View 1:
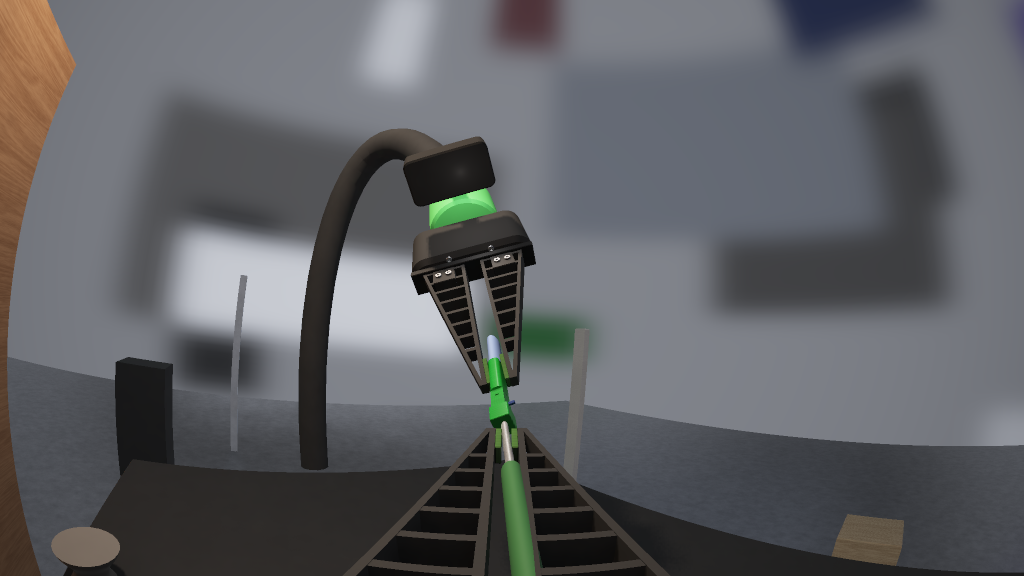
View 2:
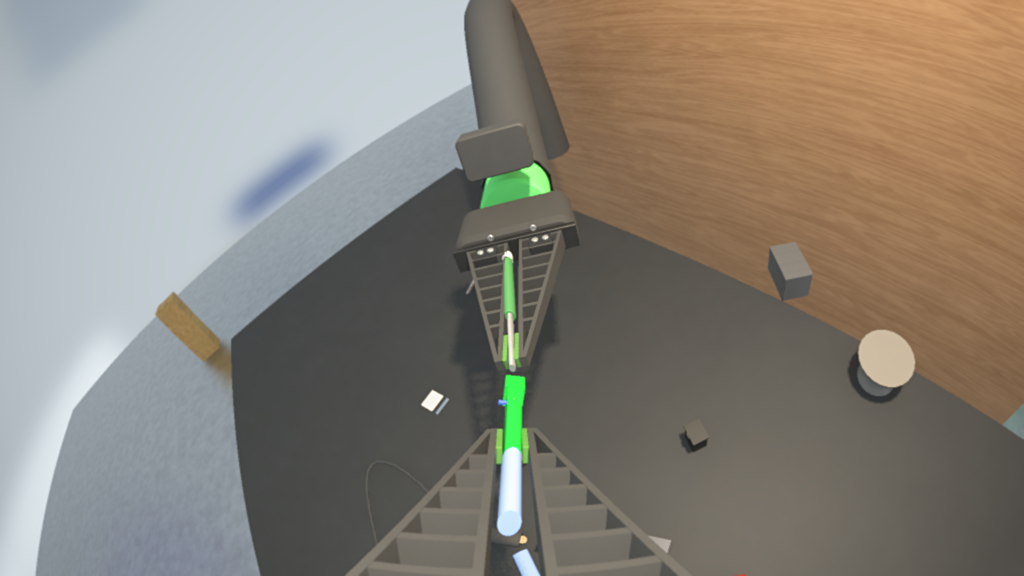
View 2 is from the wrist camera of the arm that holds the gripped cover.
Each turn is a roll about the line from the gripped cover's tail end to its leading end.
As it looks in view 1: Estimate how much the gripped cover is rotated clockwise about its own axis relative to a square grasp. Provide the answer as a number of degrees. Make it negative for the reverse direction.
-8

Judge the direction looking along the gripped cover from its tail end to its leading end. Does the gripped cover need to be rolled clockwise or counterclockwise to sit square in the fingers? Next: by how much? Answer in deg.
8° counterclockwise
